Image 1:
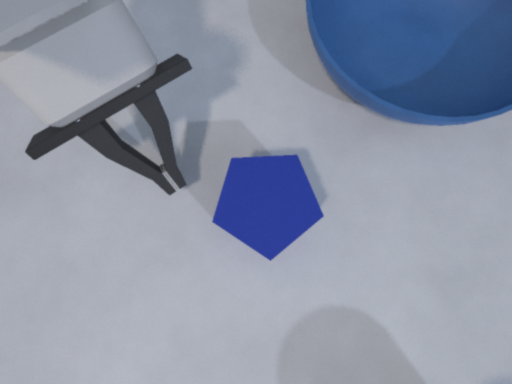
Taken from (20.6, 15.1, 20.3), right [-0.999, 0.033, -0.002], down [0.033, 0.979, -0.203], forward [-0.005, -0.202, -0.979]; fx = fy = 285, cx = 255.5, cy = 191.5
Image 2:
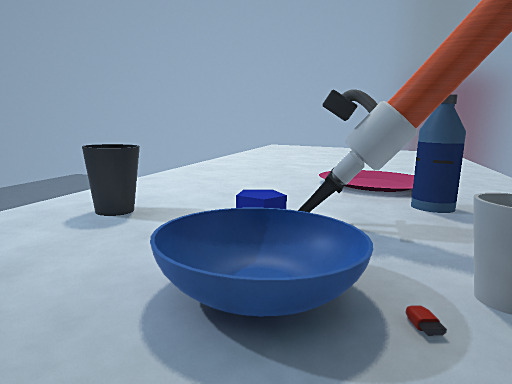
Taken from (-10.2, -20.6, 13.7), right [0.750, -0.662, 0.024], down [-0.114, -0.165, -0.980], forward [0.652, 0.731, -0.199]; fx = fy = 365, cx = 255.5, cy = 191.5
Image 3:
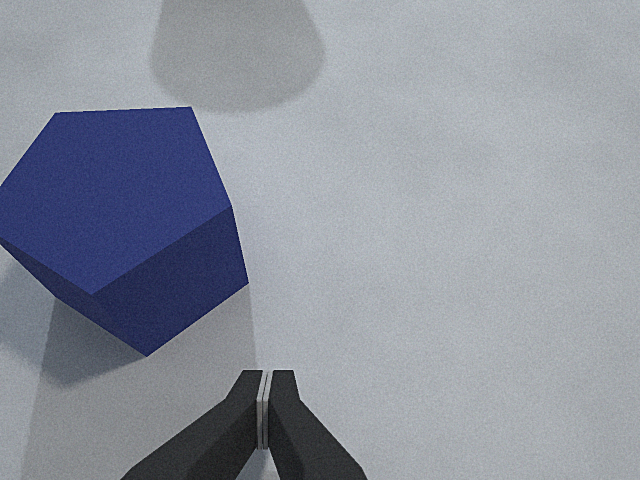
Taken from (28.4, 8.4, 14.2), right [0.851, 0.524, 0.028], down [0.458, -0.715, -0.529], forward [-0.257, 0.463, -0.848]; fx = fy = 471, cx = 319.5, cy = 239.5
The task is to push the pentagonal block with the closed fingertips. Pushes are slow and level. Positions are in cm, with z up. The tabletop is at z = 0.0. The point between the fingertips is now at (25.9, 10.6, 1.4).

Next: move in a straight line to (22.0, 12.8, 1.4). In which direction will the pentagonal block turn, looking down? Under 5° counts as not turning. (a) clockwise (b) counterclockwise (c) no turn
b
